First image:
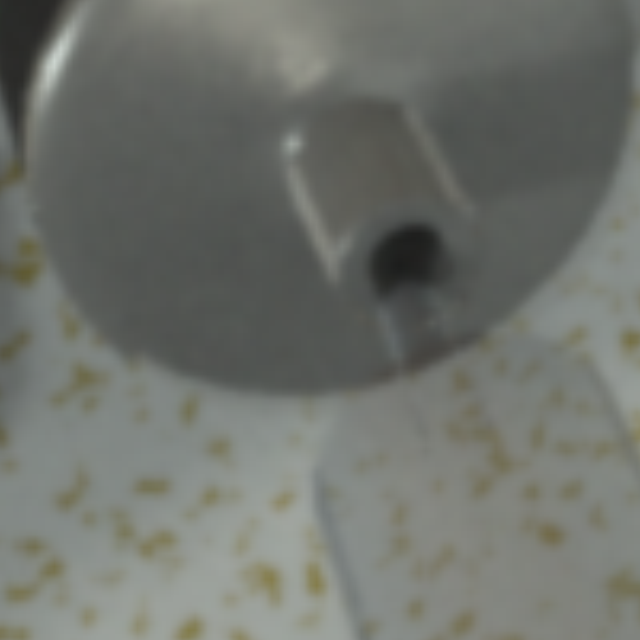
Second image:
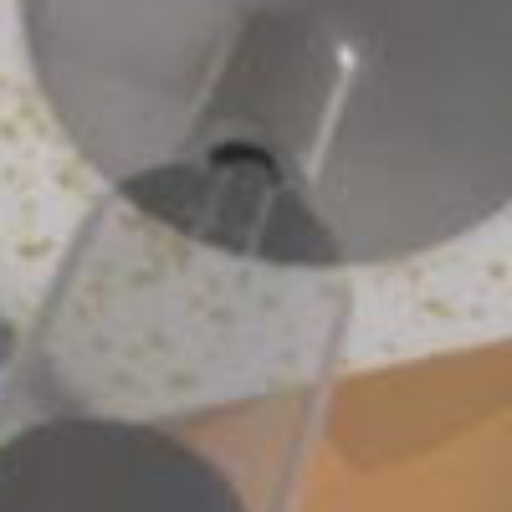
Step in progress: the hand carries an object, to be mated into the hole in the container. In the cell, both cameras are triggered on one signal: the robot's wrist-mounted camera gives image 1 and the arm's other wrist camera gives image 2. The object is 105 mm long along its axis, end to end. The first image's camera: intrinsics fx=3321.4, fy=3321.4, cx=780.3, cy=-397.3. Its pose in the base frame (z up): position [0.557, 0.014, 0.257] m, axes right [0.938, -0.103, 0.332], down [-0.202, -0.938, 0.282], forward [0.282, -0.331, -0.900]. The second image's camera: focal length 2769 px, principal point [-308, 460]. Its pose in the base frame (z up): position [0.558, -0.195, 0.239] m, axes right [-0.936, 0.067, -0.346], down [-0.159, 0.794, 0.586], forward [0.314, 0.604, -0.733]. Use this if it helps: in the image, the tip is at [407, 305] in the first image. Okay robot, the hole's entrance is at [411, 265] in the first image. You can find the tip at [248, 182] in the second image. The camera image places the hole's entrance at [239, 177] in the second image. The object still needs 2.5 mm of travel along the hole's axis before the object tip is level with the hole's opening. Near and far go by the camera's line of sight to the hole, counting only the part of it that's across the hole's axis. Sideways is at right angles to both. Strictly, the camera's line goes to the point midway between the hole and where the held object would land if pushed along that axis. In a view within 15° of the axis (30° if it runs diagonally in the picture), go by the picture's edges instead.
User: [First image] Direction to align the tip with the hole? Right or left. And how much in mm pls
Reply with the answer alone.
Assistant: right, 1.3 mm
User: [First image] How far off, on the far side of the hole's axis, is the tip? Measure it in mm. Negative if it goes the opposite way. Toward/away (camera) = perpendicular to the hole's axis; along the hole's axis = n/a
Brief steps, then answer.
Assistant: The first image: tip at [407, 305], hole at [411, 265]
The second image: tip at [248, 182], hole at [239, 177]
Let g be the gap along the axis, d the offset away from the first image's camera, and s the offset to the right in the first image
s ≈ -1.3 mm
In the first image it looks 2.1 mm out along the axis: 0.51 g + 0.86 d + 0.01 s = 2.1
In the second image it looks 0.1 mm out along the axis: 0.54 g - 0.73 d + 0.42 s = 0.1
Solving: g = 2.5 mm, d = 1.0 mm
Final answer: 1.0
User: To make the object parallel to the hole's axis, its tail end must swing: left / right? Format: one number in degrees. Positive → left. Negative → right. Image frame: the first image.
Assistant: -3
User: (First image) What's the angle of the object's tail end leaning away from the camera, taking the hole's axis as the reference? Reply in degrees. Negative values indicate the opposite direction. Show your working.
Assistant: Tip at [407, 305]
30 mm back along its center line: [527, 613]
If it were straight, that would be at [535, 566]
The difference has a component of 39.1 px away from the camera
At about 15.15 px/mm, that's 39.1 / 15.15 = 2.6 mm
Its tail end leans asin(2.6 / 30) = 5° that way, so its tip points toward the camera
Final answer: 5
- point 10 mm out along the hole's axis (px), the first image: [449, 341]
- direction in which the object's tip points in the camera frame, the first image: [-0.32, -0.38, 0.87]
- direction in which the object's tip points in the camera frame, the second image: [0.33, -0.51, 0.80]
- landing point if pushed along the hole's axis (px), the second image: [255, 163]
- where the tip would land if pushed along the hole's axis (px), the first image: [398, 286]
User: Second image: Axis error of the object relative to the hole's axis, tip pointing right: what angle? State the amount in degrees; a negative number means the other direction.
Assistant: 0
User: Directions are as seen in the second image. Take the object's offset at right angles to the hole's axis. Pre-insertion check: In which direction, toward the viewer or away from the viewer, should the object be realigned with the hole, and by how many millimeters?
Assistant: Away from the viewer, 1.5 mm
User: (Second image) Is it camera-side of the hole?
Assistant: Yes.
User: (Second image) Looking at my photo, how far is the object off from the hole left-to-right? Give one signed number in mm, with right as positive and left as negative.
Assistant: +0.7 mm
